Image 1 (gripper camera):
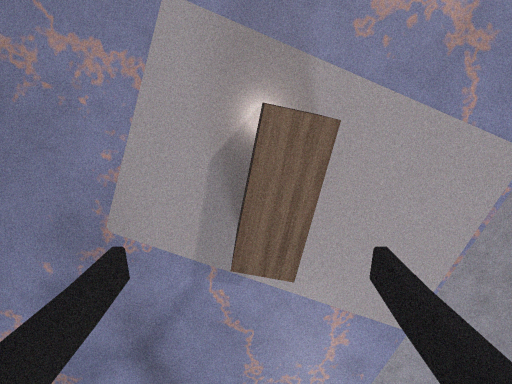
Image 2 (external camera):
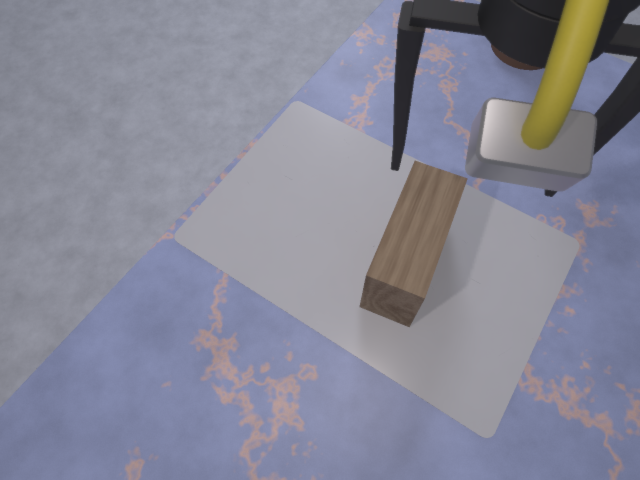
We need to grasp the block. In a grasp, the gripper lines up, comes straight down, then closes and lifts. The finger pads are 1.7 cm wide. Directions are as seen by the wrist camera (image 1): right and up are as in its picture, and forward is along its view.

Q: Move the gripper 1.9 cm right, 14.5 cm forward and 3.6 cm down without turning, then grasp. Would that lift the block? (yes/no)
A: no

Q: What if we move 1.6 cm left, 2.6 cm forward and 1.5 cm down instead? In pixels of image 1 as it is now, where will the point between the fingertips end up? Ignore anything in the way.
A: (219, 279)

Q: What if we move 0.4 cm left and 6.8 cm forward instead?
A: (244, 237)

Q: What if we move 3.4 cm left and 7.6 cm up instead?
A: (167, 85)

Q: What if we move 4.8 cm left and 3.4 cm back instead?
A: (86, 292)

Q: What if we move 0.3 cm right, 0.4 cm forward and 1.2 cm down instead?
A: (255, 289)

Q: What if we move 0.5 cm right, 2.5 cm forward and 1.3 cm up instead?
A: (260, 225)

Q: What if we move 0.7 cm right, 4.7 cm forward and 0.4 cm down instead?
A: (262, 250)
